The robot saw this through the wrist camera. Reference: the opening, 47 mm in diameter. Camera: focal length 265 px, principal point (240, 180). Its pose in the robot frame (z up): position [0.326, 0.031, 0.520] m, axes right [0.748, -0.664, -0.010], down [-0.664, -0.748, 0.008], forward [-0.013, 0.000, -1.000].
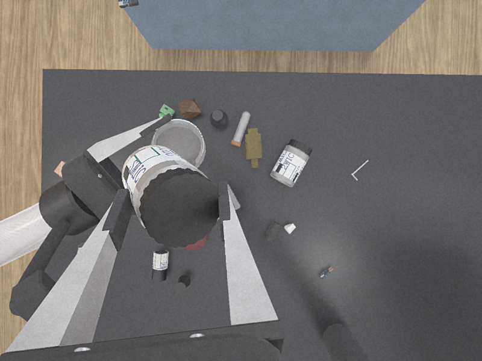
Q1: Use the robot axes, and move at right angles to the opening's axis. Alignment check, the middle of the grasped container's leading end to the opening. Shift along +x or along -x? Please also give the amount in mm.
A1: +x, 14.3 mm
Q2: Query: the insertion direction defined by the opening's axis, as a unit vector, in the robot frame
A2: [0.08, 0.42, -0.91]
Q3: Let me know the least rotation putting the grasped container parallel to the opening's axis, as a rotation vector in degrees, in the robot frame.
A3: [-9, -14, -7]
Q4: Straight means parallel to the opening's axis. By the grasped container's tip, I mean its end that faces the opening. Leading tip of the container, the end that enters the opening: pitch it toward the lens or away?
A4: Toward the lens
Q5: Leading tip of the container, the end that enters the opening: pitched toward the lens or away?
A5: Away
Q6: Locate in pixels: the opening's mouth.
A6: (178, 149)
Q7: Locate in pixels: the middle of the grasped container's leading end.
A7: (153, 173)
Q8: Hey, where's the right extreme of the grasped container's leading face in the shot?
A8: (179, 175)
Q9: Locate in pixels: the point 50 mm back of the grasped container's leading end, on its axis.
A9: (172, 196)
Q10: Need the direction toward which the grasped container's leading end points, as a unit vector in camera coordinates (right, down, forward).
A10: [-0.50, -0.30, 0.82]
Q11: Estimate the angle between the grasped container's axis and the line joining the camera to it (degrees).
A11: 20.5 deg
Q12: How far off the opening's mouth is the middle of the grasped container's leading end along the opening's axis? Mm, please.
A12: Hard to tell from this far: about 55 to 84 mm. A closer look would help.
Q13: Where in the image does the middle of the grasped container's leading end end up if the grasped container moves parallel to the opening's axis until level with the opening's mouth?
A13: (159, 150)
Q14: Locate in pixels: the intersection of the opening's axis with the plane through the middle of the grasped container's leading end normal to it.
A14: (178, 172)
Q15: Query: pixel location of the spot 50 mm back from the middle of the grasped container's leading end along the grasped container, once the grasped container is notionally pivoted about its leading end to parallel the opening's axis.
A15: (146, 203)
